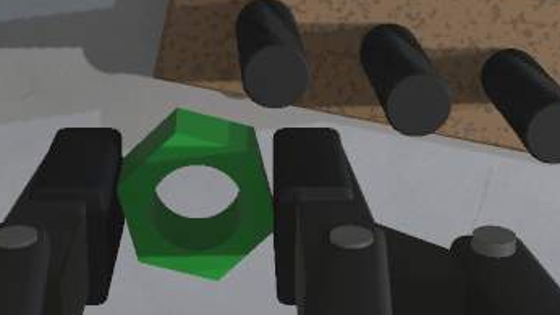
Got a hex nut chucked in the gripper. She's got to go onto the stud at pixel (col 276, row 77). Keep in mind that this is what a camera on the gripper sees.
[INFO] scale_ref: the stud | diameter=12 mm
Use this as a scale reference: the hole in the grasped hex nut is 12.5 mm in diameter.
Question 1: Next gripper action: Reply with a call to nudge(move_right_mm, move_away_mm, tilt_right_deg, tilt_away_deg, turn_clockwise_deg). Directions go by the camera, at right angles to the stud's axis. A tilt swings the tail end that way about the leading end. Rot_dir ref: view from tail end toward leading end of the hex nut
nudge(13.6, -2.8, 0, 0, 0)
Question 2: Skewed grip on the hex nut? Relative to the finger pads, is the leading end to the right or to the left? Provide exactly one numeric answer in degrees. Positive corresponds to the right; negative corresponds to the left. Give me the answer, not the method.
-2
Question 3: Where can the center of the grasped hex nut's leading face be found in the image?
[197, 178]
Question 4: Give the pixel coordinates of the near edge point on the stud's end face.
[273, 44]
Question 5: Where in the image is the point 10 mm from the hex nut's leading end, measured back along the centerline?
[197, 207]
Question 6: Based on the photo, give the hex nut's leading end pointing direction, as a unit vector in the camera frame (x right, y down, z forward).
[-0.03, -0.27, 0.96]
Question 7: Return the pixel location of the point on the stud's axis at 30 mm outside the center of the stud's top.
[289, 141]
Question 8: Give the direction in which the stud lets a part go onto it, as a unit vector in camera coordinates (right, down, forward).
[-0.04, -0.26, 0.96]
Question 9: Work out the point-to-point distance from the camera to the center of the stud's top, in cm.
19.6 cm
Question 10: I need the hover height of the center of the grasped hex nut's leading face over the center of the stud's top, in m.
0.033 m
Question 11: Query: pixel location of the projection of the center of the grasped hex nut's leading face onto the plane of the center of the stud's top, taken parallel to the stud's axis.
[197, 100]
